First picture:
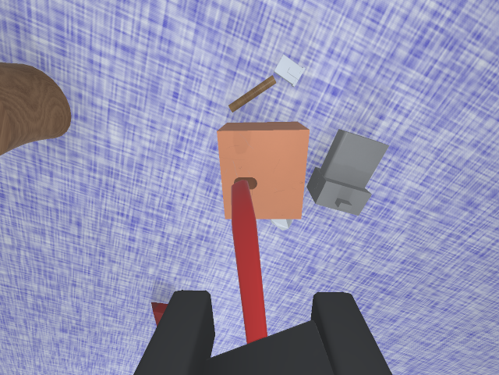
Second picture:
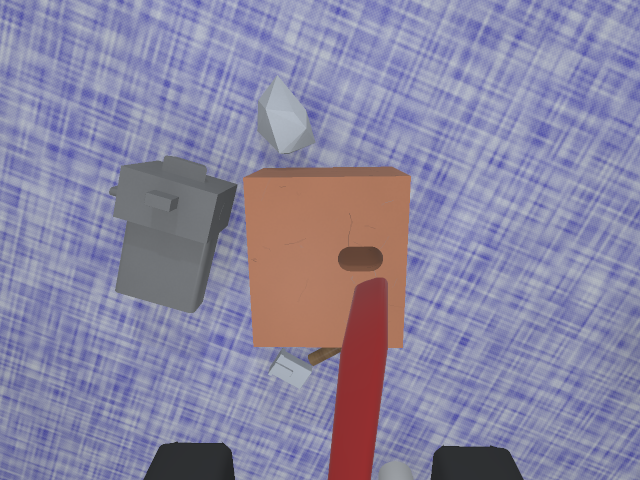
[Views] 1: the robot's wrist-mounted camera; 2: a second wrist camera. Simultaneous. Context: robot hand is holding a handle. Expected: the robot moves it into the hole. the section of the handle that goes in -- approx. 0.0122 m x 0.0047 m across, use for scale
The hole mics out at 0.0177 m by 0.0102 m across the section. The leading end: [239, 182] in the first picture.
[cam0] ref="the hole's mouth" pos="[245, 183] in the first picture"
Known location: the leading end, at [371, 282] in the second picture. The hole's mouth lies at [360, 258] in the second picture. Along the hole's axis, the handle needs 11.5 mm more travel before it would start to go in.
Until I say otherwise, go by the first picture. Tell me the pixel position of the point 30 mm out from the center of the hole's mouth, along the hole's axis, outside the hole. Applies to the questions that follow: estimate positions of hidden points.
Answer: [242, 203]
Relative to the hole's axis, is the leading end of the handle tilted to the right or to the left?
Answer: Left
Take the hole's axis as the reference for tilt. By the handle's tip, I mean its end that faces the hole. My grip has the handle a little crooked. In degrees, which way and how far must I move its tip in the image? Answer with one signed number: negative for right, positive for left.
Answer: -8°
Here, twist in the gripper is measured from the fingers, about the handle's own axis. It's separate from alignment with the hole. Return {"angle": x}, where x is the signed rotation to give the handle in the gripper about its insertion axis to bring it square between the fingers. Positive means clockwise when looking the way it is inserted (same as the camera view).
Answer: {"angle": 22}
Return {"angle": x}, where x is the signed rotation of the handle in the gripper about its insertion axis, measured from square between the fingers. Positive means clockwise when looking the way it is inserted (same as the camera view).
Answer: {"angle": -22}
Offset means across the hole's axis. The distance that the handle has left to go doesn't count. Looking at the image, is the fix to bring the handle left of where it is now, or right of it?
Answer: The fix is to bring it right.
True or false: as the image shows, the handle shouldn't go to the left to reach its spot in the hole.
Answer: True
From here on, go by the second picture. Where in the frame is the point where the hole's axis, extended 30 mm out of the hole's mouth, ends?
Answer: [367, 287]
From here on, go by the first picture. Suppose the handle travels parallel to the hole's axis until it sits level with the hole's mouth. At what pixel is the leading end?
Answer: [240, 176]
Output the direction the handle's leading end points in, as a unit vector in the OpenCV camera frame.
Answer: [-0.11, -0.42, 0.90]
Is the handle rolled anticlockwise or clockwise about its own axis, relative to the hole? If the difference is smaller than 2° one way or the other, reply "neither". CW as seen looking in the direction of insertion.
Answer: Anticlockwise
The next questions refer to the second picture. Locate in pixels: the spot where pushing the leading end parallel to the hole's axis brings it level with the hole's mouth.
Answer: [368, 272]
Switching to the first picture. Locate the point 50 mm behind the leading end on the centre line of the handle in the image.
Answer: [244, 226]
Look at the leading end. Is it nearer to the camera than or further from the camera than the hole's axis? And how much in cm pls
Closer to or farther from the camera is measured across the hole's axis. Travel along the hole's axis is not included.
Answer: Nearer, 0.5 cm
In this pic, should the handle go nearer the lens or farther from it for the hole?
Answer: Farther
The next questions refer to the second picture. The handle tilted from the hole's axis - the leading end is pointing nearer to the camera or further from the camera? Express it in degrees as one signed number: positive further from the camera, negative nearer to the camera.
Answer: 2
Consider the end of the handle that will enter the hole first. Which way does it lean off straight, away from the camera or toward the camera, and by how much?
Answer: Away from the camera, 2°
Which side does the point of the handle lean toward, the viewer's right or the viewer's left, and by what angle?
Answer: The viewer's right, 8°
